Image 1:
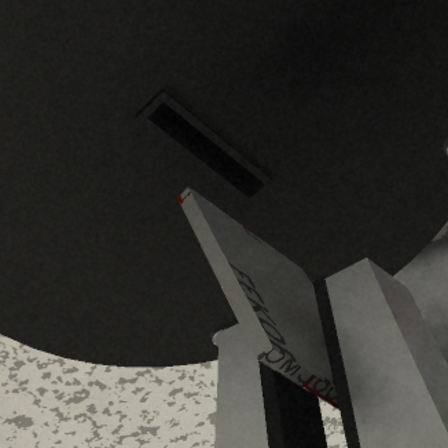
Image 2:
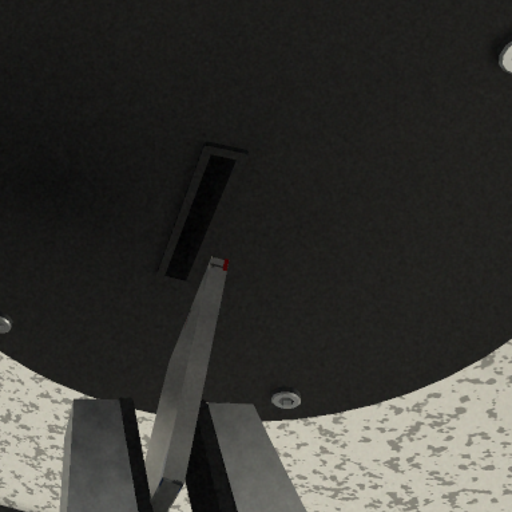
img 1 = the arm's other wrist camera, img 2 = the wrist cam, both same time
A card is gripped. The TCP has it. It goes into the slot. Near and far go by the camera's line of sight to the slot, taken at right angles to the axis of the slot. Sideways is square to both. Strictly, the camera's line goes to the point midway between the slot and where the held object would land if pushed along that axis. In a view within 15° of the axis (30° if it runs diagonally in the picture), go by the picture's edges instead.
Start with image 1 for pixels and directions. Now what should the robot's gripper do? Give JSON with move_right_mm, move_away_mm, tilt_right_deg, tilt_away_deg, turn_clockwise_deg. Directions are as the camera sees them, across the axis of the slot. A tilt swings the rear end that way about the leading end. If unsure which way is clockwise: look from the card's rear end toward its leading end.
{"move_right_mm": 0.8, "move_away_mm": -0.6, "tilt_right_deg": -3, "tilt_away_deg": 5, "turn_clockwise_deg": 2}
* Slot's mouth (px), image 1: x=209, y=152
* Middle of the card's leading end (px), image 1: x=241, y=233
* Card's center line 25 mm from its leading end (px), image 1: x=314, y=355
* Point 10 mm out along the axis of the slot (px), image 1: x=226, y=188
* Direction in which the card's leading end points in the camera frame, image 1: [-0.17, -0.45, 0.88]
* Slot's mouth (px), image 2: x=197, y=222
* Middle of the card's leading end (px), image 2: x=196, y=314
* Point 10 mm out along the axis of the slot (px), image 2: x=193, y=265
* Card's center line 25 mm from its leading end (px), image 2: x=160, y=473
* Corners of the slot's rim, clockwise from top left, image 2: x=210, y=154, x=236, y=159, x=186, y=281, x=164, y=275
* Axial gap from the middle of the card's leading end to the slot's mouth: 20 mm
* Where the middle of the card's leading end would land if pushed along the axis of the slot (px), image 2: x=204, y=223
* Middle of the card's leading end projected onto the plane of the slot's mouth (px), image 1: x=205, y=157
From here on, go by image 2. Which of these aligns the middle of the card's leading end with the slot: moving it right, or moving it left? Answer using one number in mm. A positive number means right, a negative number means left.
-1
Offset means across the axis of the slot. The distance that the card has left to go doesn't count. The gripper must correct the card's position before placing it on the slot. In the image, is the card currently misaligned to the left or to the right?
To the right
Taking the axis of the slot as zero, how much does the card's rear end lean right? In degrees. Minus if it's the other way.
-6
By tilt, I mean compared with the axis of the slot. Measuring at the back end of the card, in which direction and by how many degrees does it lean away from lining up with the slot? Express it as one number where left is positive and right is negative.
+6°
